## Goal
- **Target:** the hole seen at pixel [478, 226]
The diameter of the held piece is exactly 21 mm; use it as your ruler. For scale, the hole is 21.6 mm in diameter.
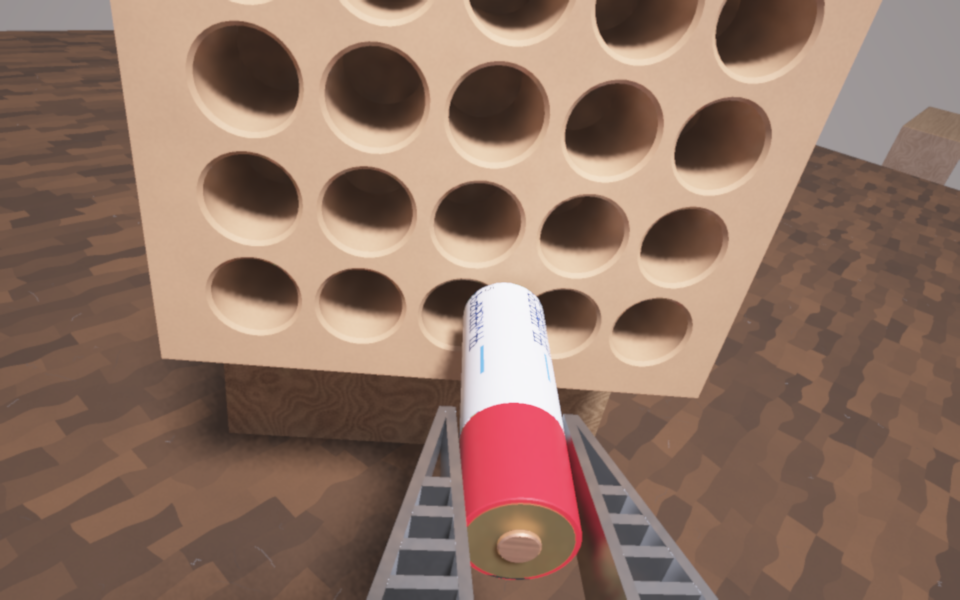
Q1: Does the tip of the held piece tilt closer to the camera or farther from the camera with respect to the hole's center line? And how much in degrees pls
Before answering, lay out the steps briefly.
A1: If it were straight, the held piece would be seen about 35° from end-on
It's seen about 33° from end-on
Its tail end leans 35 - 33 = 2° closer to the camera, so its tip points farther from the camera
So: Farther, 2 degrees

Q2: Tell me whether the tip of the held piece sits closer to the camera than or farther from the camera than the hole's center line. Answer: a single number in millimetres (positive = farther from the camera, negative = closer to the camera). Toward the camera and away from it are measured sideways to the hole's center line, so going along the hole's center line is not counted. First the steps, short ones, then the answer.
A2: Tip at (503, 316), hole at (478, 226)
Gap along the axis ≈ 2.2 mm
Pushed straight in, it lands at (502, 312)
Its miss has a component of 89.0 px farther from the camera
Scale that way ≈ 3.37 px/mm
Offset = 89.0 / 3.37 = 26.4 mm
So: +26.4

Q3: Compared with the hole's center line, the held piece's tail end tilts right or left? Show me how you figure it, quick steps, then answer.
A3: Tip at (503, 316)
50 mm back along its center line: (512, 455)
If it were straight, that would be at (531, 460)
The difference has a component of 17.5 px left
At about 5.12 px/mm, that's 17.5 / 5.12 = 3.4 mm
Its tail end leans asin(3.4 / 50) = 4° that way, so its tip points right
So: Left

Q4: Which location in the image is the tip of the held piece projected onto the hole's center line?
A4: (478, 230)
